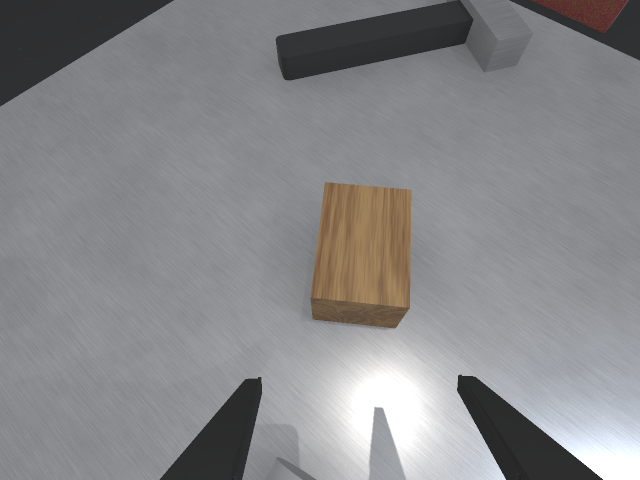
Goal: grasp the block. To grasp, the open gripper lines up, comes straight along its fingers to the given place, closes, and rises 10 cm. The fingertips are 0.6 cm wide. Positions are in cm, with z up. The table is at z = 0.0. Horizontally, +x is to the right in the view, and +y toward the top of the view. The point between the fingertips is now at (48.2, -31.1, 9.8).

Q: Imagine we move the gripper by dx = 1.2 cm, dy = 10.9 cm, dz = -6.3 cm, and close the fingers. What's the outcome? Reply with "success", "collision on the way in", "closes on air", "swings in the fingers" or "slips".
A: success

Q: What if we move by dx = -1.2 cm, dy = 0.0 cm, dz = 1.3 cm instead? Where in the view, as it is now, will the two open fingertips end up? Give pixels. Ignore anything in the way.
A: (211, 381) and (428, 378)

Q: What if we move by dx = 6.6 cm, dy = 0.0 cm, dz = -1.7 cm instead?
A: (456, 389) and (631, 387)

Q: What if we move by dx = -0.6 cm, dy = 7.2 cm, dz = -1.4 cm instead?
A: (263, 208) and (406, 206)

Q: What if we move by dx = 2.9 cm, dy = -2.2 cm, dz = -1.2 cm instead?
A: (354, 464) and (549, 462)
